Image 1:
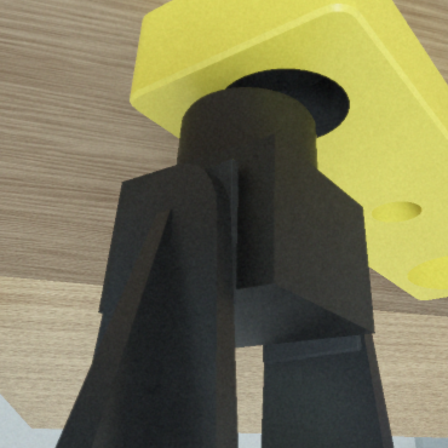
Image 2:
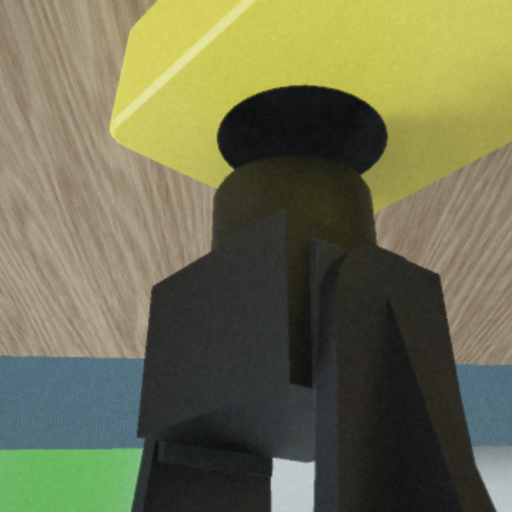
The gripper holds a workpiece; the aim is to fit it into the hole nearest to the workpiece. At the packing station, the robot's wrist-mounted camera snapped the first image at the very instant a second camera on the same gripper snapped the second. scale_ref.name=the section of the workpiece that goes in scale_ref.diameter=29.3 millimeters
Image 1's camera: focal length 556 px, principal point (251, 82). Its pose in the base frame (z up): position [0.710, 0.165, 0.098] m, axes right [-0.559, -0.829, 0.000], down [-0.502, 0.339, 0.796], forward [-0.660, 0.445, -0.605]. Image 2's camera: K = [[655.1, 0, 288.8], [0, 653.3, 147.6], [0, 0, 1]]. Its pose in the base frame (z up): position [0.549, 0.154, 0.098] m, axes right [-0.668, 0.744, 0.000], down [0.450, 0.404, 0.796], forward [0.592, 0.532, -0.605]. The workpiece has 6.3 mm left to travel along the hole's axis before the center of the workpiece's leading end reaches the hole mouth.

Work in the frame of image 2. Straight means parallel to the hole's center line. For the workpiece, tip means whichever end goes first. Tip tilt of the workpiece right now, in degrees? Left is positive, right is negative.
+2°
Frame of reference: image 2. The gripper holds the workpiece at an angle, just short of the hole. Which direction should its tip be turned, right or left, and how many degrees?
Right, 2 degrees
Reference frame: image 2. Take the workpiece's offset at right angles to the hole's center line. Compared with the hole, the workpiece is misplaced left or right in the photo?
Left
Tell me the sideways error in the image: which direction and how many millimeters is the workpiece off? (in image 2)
Left, 1.9 mm
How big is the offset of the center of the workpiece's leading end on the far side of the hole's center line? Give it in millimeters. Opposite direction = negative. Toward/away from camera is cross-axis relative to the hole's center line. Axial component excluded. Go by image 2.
8.5
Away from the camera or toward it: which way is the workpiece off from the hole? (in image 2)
away
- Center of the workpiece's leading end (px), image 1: (248, 124)
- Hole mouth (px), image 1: (282, 110)
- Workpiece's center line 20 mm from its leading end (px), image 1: (245, 209)
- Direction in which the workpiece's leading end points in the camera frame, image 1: [0.03, -0.81, 0.59]
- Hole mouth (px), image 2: (302, 142)
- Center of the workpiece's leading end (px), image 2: (292, 197)
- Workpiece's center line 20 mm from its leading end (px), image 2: (295, 298)
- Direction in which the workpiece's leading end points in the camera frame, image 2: [-0.03, -0.81, 0.59]
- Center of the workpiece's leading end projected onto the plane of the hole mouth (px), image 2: (292, 169)
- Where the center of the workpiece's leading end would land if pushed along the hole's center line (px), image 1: (248, 100)
